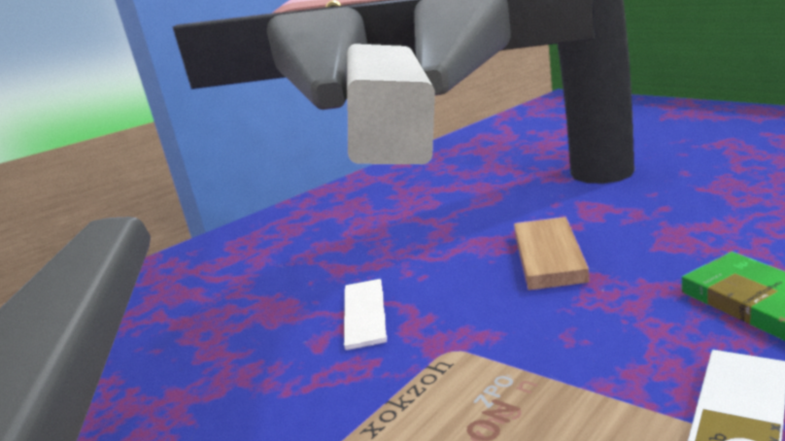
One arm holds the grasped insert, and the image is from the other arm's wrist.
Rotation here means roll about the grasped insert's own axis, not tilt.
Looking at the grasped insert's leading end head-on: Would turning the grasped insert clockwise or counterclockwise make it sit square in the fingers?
counterclockwise
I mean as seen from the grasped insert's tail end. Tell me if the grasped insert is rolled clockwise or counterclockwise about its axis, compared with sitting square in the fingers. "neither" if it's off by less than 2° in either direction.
counterclockwise
